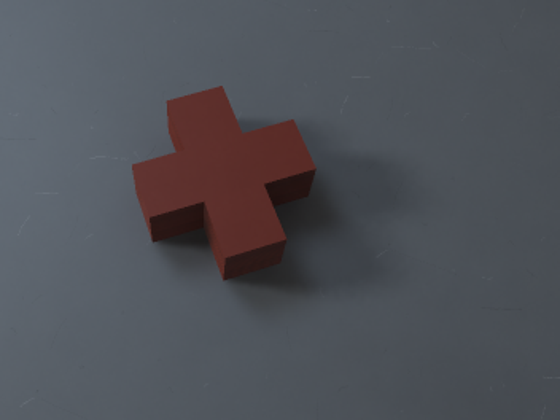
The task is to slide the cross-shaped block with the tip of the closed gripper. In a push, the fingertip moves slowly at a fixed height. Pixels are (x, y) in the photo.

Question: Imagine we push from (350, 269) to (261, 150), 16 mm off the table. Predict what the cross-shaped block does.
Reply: It slides, and turns counterclockwise by about 35° (seen from above).
